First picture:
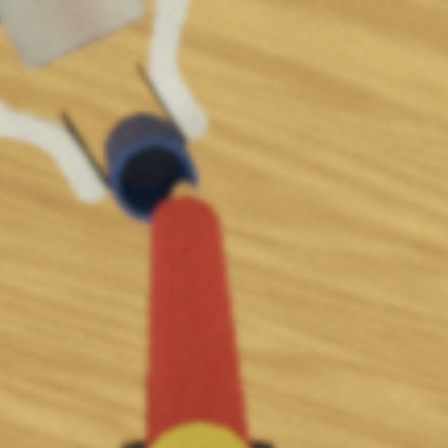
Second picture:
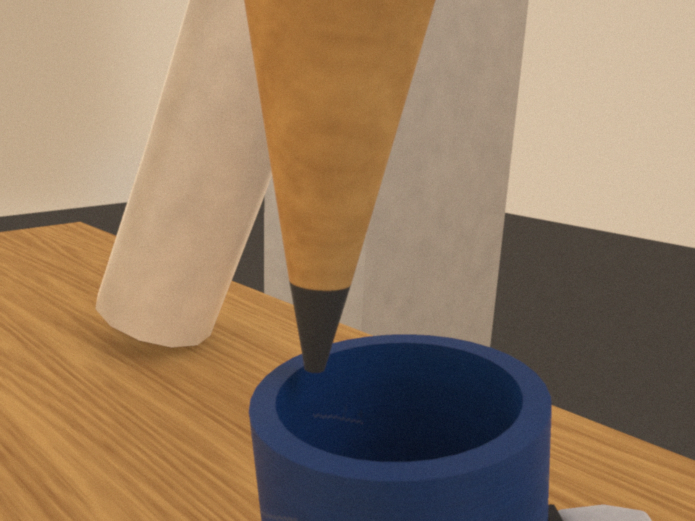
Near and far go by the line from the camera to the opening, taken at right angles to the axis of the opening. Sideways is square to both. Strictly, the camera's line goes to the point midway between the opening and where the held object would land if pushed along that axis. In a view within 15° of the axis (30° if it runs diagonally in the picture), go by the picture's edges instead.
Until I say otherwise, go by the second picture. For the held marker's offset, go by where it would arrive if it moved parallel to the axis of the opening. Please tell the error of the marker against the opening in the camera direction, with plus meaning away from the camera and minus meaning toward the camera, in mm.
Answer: +3.9 mm

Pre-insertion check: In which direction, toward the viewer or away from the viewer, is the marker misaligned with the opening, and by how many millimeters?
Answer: Away from the viewer, 3.9 mm

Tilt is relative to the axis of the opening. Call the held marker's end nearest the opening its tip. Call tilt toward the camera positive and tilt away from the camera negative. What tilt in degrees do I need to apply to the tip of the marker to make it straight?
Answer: -2°

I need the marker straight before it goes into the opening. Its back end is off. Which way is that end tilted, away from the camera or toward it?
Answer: Away from the camera.

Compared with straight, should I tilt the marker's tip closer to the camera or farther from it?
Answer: Farther from the camera.

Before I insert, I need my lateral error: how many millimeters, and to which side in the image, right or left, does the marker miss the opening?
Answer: 6.9 mm, left

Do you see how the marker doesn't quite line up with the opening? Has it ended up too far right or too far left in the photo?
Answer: It's ended up too far left.

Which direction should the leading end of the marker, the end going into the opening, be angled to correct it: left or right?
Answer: right
